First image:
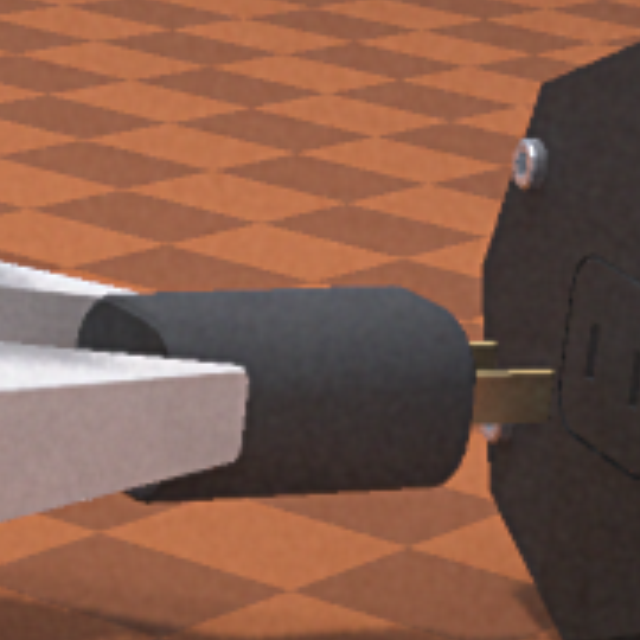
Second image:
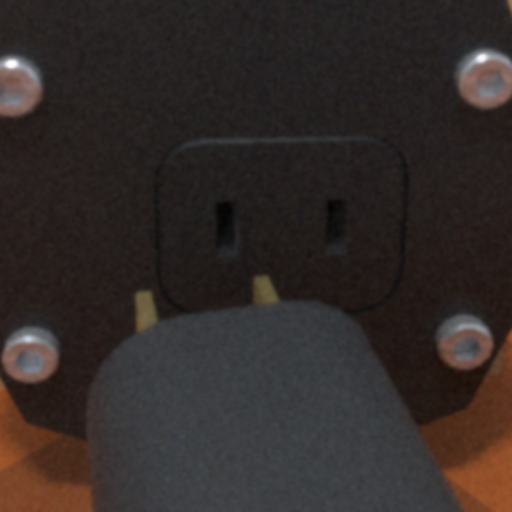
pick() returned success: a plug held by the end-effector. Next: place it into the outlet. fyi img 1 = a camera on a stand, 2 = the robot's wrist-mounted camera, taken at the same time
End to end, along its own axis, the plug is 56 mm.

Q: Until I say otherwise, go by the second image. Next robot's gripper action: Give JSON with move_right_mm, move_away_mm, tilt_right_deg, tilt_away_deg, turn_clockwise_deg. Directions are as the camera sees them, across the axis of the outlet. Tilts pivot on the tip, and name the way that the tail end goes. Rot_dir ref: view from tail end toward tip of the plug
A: {"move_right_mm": 9.7, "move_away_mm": -3.9, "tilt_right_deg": -10, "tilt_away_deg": -1, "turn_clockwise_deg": 0}
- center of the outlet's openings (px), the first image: [613, 365]
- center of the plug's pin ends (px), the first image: [521, 381]
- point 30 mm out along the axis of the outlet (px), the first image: [386, 361]
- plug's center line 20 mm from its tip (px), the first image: [384, 387]
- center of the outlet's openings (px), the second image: [281, 228]
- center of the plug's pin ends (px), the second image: [202, 307]
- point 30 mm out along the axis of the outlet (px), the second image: [319, 425]
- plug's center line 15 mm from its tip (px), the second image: [232, 408]
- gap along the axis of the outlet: 7.6 mm
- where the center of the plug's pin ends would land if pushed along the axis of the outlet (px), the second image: [201, 266]
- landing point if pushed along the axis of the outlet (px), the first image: [577, 382]
